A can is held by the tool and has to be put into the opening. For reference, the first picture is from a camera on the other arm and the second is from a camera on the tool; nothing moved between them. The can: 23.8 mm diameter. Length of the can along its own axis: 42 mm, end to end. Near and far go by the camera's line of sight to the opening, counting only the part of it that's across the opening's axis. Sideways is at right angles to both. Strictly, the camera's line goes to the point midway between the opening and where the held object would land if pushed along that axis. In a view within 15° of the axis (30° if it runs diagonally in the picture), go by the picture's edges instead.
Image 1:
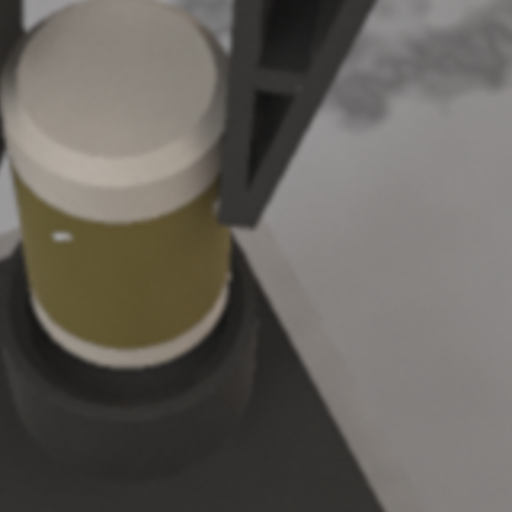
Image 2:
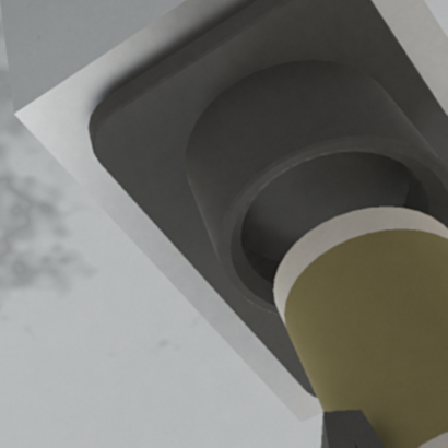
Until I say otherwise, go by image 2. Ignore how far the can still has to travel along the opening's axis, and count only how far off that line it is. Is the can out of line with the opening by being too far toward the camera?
No
